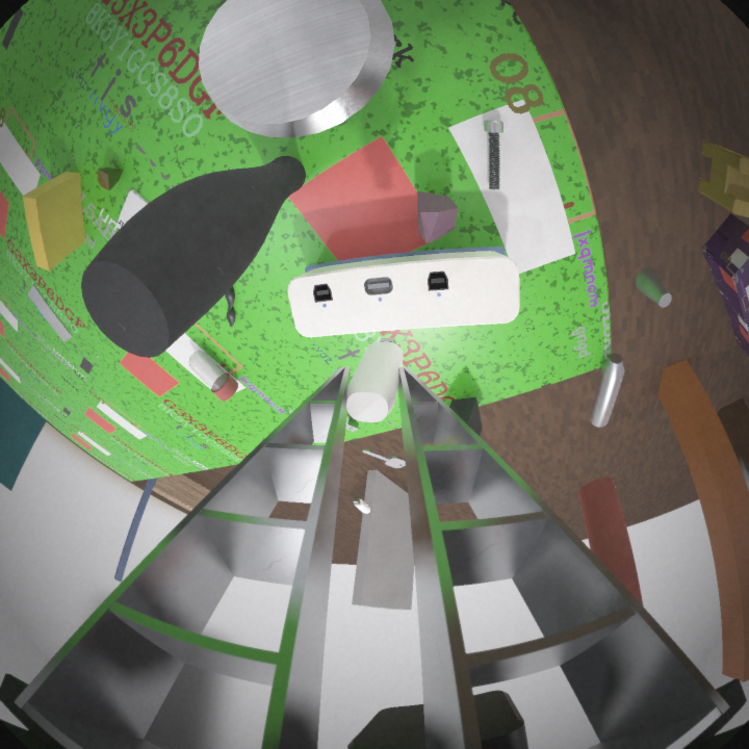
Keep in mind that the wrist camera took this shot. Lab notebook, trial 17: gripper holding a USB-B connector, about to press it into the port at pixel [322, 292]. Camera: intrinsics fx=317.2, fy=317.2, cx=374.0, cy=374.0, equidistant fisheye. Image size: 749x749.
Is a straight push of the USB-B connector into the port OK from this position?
Not yet. Tilt the USB-B connector's back end 2° toward the bottom of the picture, pivoting on its tip. Turn it 8° anticlockwise, as seen from its back end. Shift the USB-B connector 36.7 mm to the left and 16.4 mm toward the top of the picture. Then push it straight in.
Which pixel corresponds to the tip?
[387, 345]
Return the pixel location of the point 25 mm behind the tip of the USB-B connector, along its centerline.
[379, 369]
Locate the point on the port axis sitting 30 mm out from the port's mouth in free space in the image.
[300, 308]
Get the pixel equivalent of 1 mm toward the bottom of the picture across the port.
1.9
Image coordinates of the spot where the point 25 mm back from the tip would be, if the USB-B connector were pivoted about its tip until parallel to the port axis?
[379, 371]
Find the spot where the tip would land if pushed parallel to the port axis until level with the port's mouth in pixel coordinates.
[393, 326]
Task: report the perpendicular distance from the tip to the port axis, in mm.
40.2
